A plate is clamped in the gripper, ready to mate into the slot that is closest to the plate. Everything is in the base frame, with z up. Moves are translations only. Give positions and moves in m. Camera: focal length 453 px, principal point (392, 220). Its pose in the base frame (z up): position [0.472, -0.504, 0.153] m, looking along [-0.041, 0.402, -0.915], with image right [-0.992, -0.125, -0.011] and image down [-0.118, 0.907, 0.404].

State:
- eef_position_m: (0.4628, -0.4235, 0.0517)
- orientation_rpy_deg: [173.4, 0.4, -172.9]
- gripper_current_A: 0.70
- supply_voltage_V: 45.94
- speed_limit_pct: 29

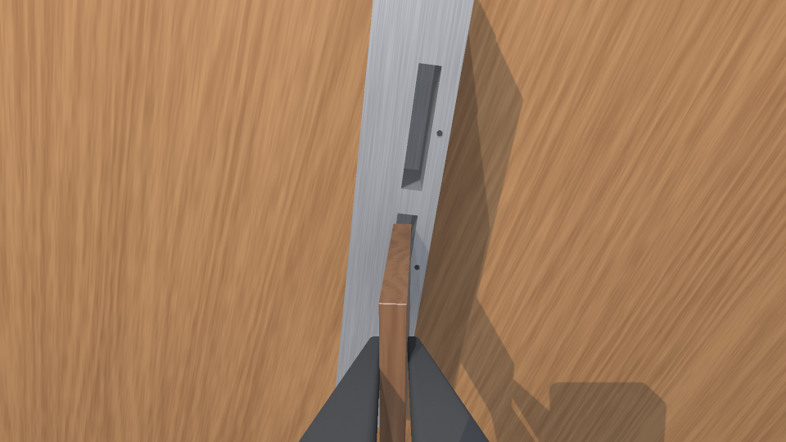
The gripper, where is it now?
(0.4628, -0.4235, 0.0517)
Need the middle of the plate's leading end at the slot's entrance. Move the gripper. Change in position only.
(0.0009, -0.0024, -0.0044)
